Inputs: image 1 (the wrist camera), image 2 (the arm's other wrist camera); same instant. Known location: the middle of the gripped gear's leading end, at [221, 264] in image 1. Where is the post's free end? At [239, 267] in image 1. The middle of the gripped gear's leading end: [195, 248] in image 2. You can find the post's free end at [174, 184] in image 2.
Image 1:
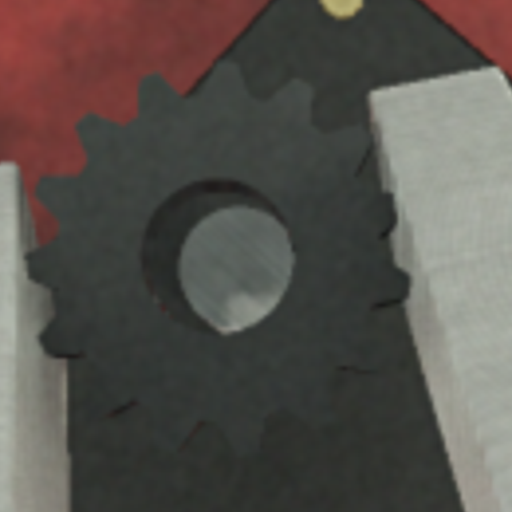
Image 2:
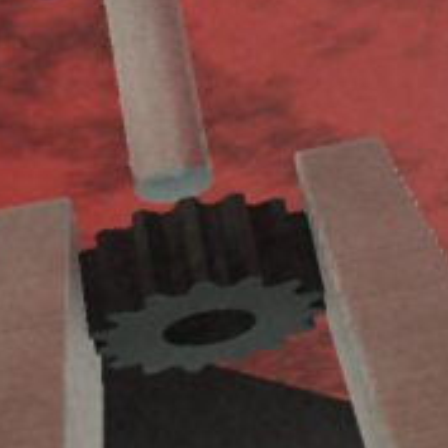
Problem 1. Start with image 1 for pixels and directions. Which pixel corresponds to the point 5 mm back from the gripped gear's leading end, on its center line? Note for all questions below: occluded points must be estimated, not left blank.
[219, 259]
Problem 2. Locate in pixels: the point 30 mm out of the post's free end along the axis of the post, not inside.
[225, 236]
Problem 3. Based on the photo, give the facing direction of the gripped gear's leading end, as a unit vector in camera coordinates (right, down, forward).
[0.02, 0.24, 0.97]
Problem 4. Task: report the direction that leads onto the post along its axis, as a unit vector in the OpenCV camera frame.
[0.02, 0.24, 0.97]
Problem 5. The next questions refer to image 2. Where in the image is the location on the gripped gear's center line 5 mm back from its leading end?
[202, 291]
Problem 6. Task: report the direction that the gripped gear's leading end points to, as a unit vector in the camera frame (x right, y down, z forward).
[-0.17, -0.82, 0.54]
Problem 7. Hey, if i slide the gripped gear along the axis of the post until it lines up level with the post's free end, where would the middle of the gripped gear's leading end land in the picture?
[183, 182]
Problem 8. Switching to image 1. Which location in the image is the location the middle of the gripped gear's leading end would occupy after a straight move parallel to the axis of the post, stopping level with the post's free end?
[225, 271]
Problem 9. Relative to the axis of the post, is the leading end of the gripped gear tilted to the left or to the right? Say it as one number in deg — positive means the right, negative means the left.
0.0
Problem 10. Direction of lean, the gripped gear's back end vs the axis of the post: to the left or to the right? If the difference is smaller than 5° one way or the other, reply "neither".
neither
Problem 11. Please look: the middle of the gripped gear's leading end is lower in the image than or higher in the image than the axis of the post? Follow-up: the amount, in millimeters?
0 mm
